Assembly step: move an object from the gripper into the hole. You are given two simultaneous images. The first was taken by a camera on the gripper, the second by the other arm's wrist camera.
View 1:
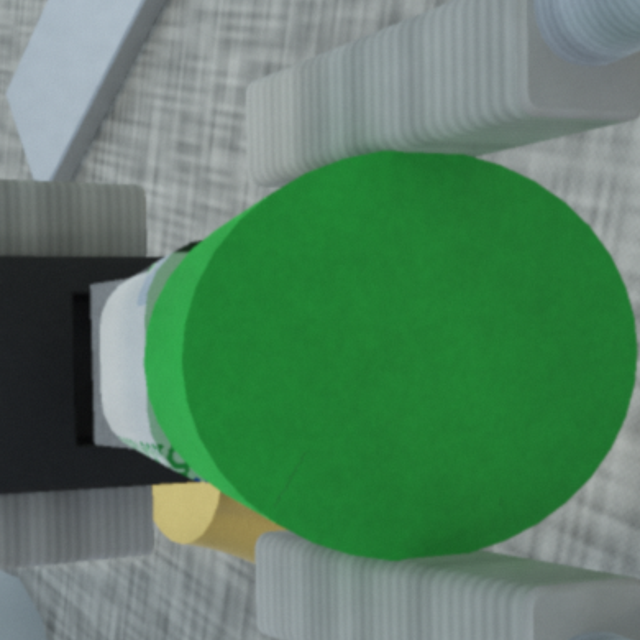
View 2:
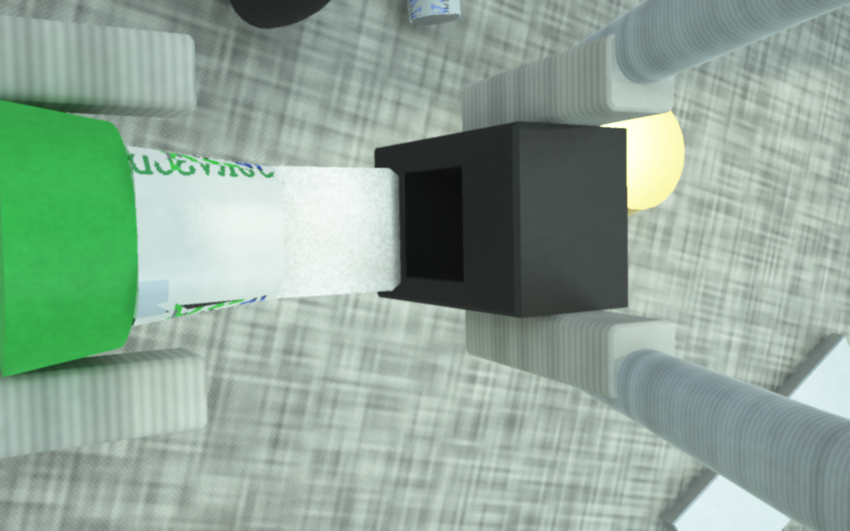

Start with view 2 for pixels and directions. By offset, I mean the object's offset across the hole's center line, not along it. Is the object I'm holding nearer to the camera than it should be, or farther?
It's nearer than it should be.

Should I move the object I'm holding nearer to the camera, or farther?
I should move it farther.

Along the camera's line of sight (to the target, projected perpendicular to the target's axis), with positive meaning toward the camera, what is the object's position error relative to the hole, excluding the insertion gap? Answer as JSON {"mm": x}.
{"mm": 3.6}

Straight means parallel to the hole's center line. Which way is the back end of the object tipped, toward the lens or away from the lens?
Away from the lens
